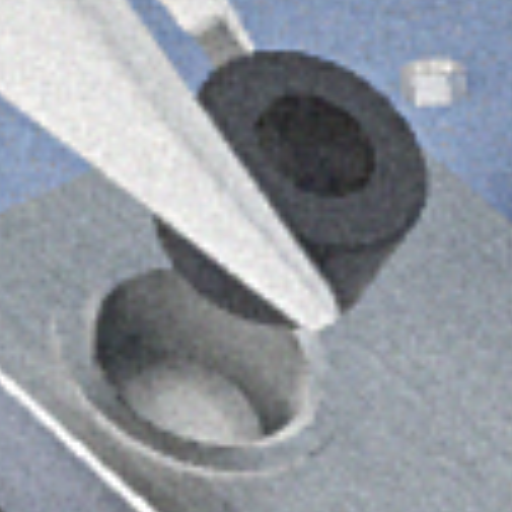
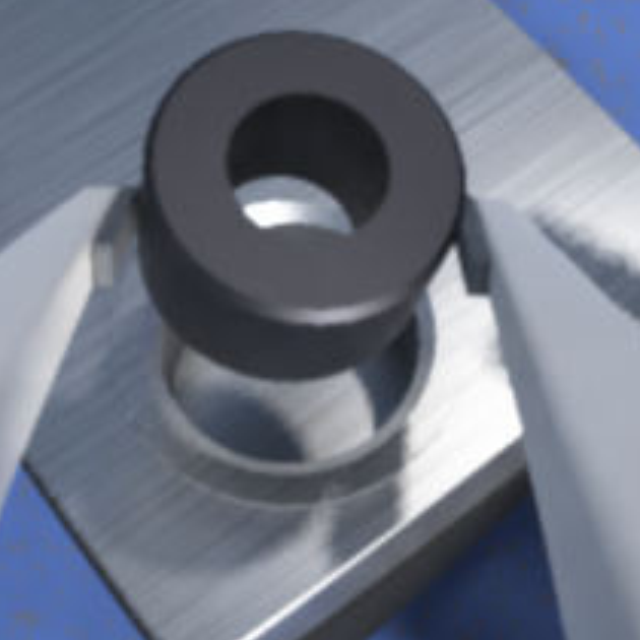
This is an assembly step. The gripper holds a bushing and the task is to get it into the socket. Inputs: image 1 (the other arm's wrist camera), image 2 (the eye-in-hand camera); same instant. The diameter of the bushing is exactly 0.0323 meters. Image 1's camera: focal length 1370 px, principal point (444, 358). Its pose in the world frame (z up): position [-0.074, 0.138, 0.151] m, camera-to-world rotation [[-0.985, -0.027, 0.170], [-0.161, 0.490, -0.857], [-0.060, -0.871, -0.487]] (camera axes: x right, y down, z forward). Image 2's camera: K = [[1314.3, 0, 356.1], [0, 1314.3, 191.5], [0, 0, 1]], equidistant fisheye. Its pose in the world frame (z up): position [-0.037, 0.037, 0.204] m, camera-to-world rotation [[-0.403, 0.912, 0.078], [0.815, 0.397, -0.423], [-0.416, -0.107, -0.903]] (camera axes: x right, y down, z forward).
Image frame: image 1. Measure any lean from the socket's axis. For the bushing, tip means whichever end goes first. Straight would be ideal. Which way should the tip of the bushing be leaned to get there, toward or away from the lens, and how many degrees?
Toward the lens, 9°
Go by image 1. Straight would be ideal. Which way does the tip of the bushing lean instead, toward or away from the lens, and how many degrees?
Away from the lens, 9°
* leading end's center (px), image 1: (267, 226)
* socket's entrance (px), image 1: (209, 344)
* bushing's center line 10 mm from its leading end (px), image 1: (292, 184)
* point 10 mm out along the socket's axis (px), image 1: (231, 302)
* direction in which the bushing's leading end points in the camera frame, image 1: [-0.43, 0.48, 0.76]
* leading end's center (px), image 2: (283, 242)
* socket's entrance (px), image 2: (288, 332)
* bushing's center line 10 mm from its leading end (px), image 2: (296, 203)
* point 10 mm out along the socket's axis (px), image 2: (287, 300)
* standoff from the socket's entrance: 26.1 mm
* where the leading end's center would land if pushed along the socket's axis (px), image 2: (287, 335)
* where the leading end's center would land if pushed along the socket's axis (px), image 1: (206, 343)
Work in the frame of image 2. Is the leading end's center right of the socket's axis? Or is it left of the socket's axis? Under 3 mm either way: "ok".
ok
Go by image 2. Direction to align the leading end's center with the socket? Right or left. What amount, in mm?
0.2 mm right
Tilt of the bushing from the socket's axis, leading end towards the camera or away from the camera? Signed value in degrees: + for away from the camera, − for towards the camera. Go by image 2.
3
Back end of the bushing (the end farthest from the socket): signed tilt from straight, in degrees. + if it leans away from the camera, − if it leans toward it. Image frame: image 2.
-3°
